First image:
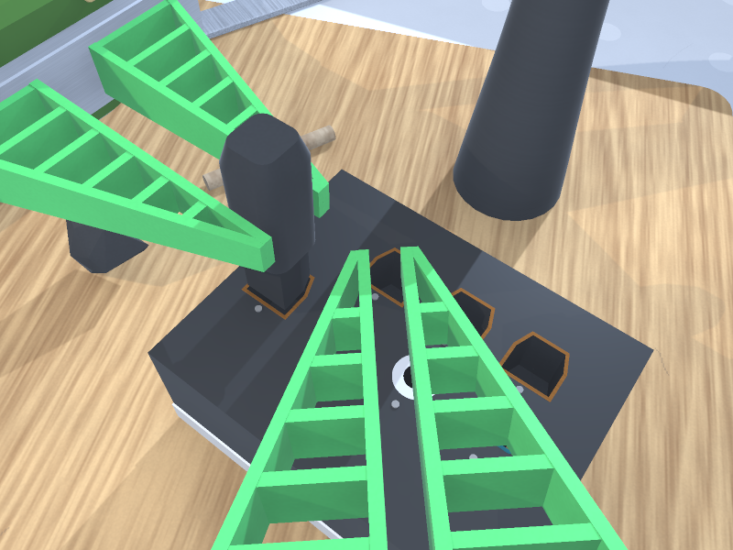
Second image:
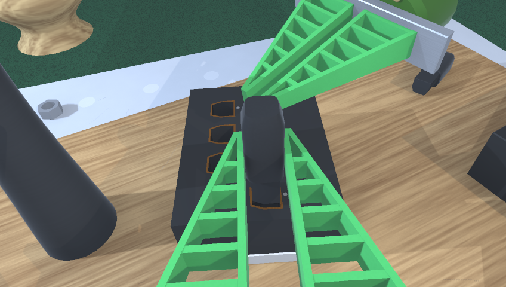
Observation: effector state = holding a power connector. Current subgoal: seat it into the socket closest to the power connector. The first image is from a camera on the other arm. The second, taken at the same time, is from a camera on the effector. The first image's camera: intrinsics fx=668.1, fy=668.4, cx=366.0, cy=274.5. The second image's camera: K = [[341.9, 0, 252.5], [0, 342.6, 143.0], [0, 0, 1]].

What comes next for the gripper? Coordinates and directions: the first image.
It's lined up and straight, so slide it straight in.
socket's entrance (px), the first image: [281, 285]
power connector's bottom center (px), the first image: [281, 282]
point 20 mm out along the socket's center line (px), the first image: [275, 242]
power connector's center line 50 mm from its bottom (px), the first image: [264, 152]
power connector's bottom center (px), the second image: [265, 192]
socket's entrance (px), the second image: [265, 195]
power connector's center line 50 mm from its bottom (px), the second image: [262, 114]
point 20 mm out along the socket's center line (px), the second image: [264, 169]
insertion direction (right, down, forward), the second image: [0.05, 0.70, 0.71]
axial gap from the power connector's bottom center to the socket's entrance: 2.1 mm
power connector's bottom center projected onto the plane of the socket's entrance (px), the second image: [265, 195]
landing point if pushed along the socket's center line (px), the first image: [282, 286]
